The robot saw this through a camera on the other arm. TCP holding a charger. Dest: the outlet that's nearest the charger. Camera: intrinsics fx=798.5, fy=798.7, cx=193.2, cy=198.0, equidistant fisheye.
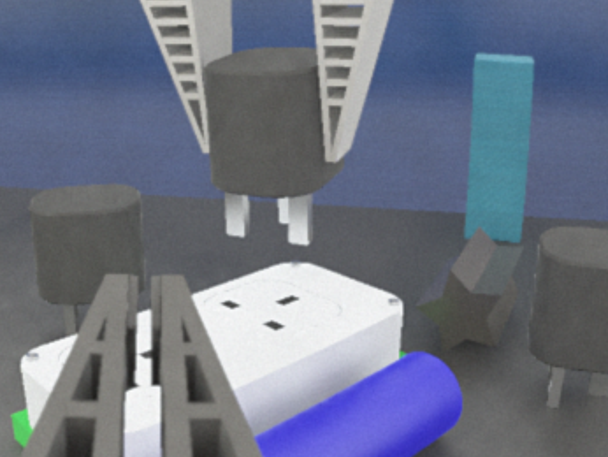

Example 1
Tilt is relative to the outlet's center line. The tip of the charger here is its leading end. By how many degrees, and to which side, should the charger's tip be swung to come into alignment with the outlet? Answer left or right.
2.1 degrees, left

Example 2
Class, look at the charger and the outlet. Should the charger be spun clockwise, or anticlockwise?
clockwise

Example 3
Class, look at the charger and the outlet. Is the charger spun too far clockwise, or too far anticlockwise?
anticlockwise

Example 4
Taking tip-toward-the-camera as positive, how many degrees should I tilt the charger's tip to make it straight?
2.4 degrees

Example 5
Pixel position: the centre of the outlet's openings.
[272, 306]

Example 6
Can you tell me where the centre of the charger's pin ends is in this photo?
[280, 227]

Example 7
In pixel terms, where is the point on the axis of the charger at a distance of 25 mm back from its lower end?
[278, 155]

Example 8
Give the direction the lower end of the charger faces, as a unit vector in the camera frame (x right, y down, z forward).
[0.07, 0.94, 0.33]

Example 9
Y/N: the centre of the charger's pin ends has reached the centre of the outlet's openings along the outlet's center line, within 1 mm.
no

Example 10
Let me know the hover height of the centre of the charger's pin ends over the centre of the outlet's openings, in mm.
28.9

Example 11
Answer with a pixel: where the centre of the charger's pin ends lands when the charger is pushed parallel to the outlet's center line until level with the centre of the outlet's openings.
[280, 306]

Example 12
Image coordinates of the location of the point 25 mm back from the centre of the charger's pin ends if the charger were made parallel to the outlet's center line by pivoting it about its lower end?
[280, 154]
